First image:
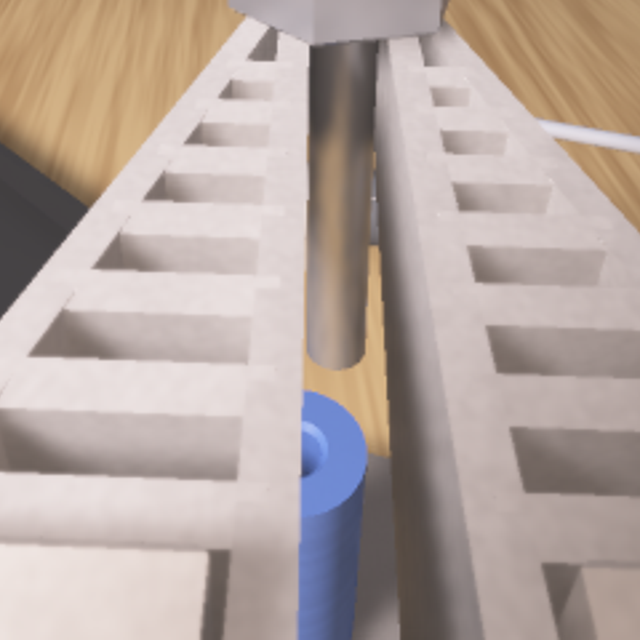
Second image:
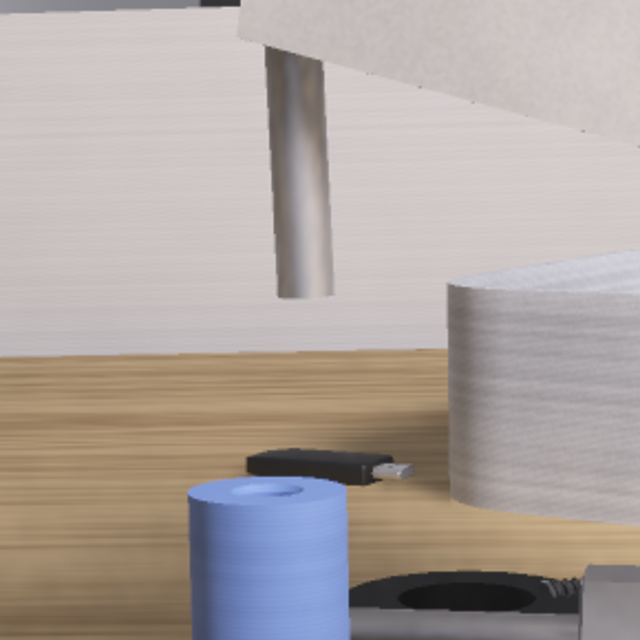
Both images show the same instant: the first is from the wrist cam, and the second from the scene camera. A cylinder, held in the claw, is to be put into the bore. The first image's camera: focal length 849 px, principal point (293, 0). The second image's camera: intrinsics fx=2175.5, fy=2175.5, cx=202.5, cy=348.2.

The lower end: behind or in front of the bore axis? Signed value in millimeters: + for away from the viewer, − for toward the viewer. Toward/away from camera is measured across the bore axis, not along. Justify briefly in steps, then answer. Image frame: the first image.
The first image: lower end at (335, 347), bore at (295, 448)
The second image: lower end at (306, 295), bore at (267, 490)
Let g be the gap along the axis, d the offset away from the first image's camera, and s the offset to the right in the first image
s ≈ 4.4 mm
In the first image it looks 10.3 mm out along the axis: 0.62 g + 0.78 d - 0.02 s = 10.3
In the second image it looks 22.6 mm out along the axis: 0.98 g + 0.03 d + 0.18 s = 22.6
Solving: g = 22.4 mm, d = -4.5 mm
Final answer: -4.5

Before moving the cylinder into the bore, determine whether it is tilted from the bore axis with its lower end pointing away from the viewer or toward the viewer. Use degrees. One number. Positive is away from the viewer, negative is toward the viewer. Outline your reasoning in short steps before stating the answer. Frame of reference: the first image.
Lower end at (335, 347)
30 mm back along its center line: (341, 115)
If it were straight, that would be at (348, 120)
The difference has a component of 4.0 px away from the viewer
At about 5.33 px/mm, that's 4.0 / 5.33 = 0.8 mm
Its top leans asin(0.8 / 30) = 2° that way, so its lower end points toward the viewer
Final answer: -2

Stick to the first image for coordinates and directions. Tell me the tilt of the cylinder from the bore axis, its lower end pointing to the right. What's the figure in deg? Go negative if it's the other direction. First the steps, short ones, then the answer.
Lower end at (335, 347)
30 mm back along its center line: (341, 115)
If it were straight, that would be at (348, 120)
The difference has a component of 6.9 px to the left
At about 10.08 px/mm, that's 6.9 / 10.08 = 0.7 mm
Its top leans asin(0.7 / 30) = 1° that way, so its lower end points to the right
Final answer: +1

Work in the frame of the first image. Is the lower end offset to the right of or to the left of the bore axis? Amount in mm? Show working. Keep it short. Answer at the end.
Lower end at (335, 347), bore at (295, 448)
Gap along the axis ≈ 22.4 mm
Pushed straight in, it lands at (328, 482)
Its miss has a component of 34.5 px to the right
Scale that way ≈ 7.92 px/mm
Offset = 34.5 / 7.92 = 4.4 mm
Final answer: 4.4 mm right

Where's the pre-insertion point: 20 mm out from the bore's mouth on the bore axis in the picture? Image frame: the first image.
(298, 331)

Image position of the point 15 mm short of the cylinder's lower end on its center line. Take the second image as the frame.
(299, 167)

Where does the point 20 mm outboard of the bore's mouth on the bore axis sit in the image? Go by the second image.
(262, 319)

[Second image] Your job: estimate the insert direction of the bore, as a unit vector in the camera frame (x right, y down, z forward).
[0.03, 0.99, 0.11]

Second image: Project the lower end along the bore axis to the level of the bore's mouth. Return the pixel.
(310, 484)

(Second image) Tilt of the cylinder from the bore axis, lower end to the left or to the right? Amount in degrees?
2° right
